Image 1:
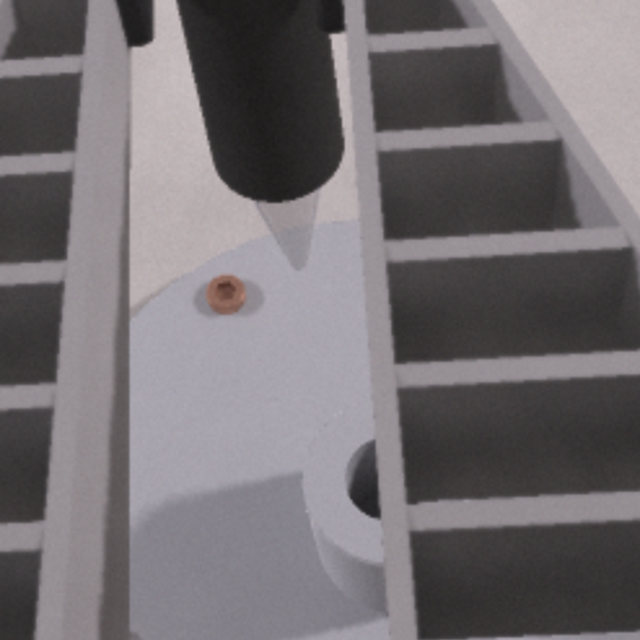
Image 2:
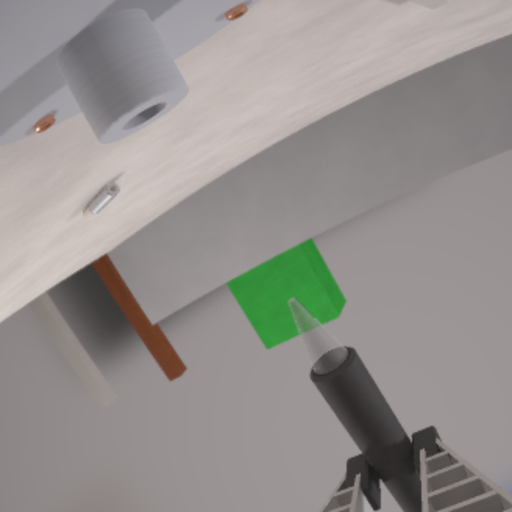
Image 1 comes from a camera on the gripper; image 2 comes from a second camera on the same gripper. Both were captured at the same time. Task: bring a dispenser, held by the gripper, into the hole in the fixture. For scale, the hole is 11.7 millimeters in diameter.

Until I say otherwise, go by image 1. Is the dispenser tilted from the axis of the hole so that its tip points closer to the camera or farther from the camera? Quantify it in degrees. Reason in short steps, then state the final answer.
Tip at (298, 262)
30 mm back along its center line: (268, 94)
If it were straight, that would be at (271, 127)
The difference has a component of 33.9 px farther from the camera
At about 8.45 px/mm, that's 33.9 / 8.45 = 4.0 mm
Its back end leans asin(4.0 / 30) = 8° that way, so its tip points closer to the camera
Answer: 8° closer

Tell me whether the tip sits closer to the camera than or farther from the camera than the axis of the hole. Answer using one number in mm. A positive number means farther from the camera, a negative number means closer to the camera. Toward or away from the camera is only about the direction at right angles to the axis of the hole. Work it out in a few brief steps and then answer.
Image 1: tip at (298, 262), hole at (386, 478)
Image 2: tip at (291, 300), hole at (144, 116)
Let g be the gap along the axis, d the offset away from image 1's camera, and s the offset to the right in image 1
s ≈ -6.2 mm
In image 1 it looks 24.4 mm out along the axis: 0.33 g + 0.94 d + 0.04 s = 24.4
In image 2 it looks 56.6 mm out along the axis: 0.98 g + 0.2 d + 0.09 s = 56.6
Solving: g = 57.1 mm, d = 6.2 mm
Answer: 6.2

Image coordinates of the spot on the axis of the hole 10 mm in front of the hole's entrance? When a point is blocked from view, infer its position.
(382, 452)

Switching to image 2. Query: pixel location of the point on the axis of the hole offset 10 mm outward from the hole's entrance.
(164, 151)

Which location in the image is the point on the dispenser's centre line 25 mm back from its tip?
(339, 374)

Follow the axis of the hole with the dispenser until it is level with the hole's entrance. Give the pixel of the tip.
(176, 100)

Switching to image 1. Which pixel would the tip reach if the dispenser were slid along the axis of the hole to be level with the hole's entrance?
(336, 444)
